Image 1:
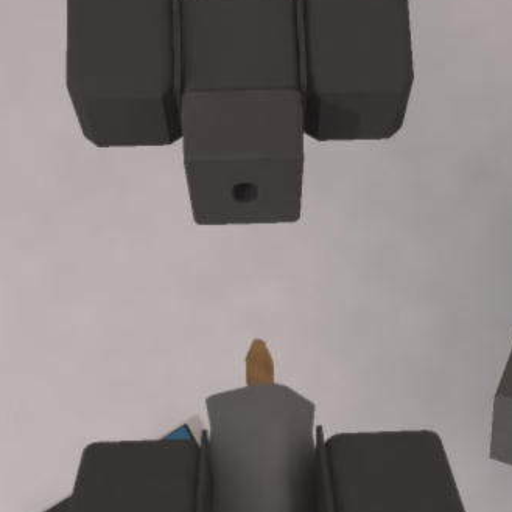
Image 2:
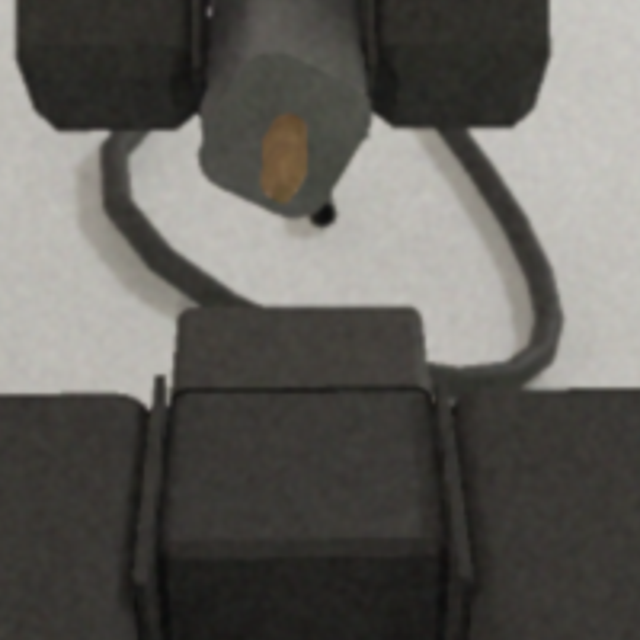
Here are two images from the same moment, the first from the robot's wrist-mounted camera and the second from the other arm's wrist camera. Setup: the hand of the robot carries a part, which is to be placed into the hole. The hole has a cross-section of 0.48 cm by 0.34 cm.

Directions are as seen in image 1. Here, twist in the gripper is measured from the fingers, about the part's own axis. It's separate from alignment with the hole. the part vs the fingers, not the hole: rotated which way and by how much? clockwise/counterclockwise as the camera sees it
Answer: counterclockwise, 29°
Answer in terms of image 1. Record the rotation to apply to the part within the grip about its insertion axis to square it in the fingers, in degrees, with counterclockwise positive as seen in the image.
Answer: -29°
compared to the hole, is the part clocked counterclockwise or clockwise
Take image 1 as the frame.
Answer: counterclockwise
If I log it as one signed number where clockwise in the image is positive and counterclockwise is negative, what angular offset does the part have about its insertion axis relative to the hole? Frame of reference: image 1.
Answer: -29°
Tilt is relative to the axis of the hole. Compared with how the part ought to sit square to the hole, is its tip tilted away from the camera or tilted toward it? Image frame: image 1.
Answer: Away from the camera
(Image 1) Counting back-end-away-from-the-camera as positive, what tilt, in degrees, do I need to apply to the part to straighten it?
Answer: 3 degrees
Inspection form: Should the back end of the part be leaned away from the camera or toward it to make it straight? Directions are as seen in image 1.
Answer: The back end should be leaned 3° away from the camera.
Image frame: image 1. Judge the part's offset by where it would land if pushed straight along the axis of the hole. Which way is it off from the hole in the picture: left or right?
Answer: Right
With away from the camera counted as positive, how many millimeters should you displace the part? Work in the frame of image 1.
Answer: 4.0 mm
